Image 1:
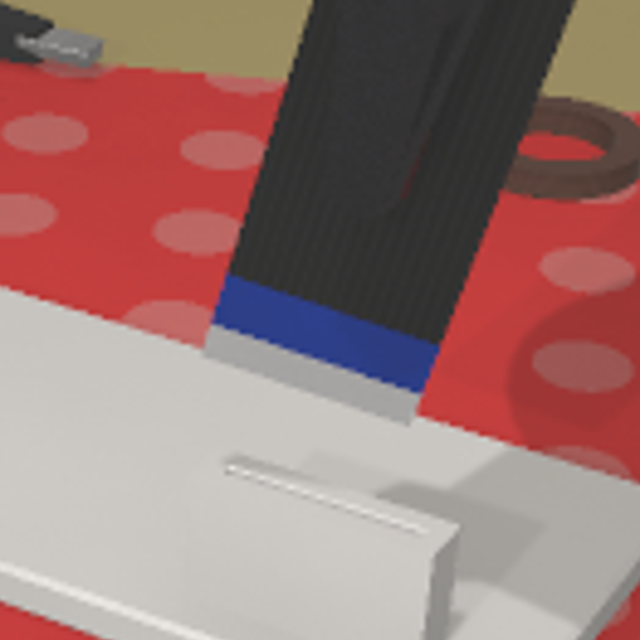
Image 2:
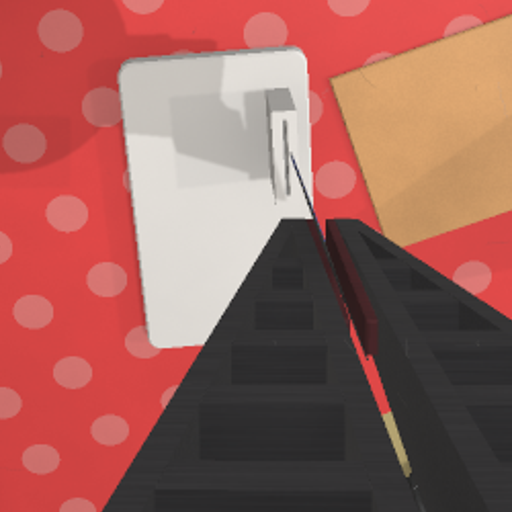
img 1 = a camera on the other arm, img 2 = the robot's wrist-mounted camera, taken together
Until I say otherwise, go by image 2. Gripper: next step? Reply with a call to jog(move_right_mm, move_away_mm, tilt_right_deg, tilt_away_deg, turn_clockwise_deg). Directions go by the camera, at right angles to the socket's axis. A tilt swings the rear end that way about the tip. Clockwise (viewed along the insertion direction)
jog(-2.6, -2.3, -1, 13, 17)
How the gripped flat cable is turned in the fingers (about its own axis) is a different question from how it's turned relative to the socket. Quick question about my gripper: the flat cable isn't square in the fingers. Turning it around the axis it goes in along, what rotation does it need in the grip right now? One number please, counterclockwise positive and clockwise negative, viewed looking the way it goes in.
-21.2°
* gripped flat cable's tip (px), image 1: (305, 389)
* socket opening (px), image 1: (323, 500)
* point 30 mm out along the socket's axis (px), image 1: (347, 242)
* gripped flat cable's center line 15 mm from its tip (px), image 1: (348, 266)
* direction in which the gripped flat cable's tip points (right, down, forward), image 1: [-0.22, 0.71, 0.67]
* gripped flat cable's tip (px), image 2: (305, 193)
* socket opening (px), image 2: (286, 159)
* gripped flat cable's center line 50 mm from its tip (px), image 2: (342, 294)
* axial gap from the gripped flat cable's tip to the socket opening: 14 mm
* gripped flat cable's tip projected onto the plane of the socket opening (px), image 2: (297, 163)
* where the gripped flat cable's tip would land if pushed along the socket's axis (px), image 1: (295, 508)
